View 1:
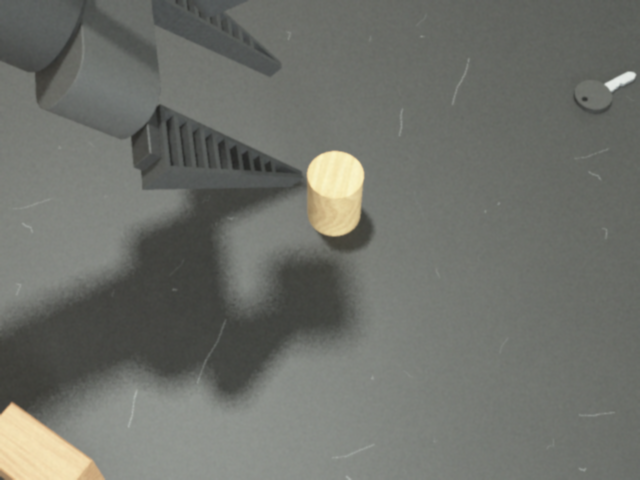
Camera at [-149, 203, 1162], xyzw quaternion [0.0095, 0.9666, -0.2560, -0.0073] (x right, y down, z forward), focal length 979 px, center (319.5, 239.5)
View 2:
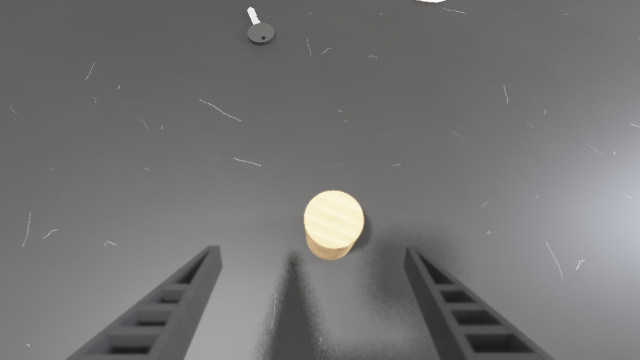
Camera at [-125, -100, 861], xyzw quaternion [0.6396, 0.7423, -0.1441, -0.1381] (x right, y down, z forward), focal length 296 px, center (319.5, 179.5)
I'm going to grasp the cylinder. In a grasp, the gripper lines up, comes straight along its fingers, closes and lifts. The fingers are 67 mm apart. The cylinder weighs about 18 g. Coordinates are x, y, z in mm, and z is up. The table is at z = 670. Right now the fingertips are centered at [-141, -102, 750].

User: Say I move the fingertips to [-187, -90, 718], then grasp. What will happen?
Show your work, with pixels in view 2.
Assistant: Open fingertips: [285, 180] and [413, 181]
Their height above the table: 48 mm
Way in: clear.
Between the pads: nothing. They close 5 mm to the side of it.
Answer: The fingers miss it, and close on air.

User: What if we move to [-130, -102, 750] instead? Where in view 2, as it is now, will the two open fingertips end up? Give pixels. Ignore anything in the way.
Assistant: [212, 289] and [404, 289]

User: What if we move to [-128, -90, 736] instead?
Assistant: [253, 301] and [424, 301]

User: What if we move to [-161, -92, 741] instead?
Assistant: [263, 216] and [422, 217]

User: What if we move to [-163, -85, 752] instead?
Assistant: [278, 205] and [451, 206]
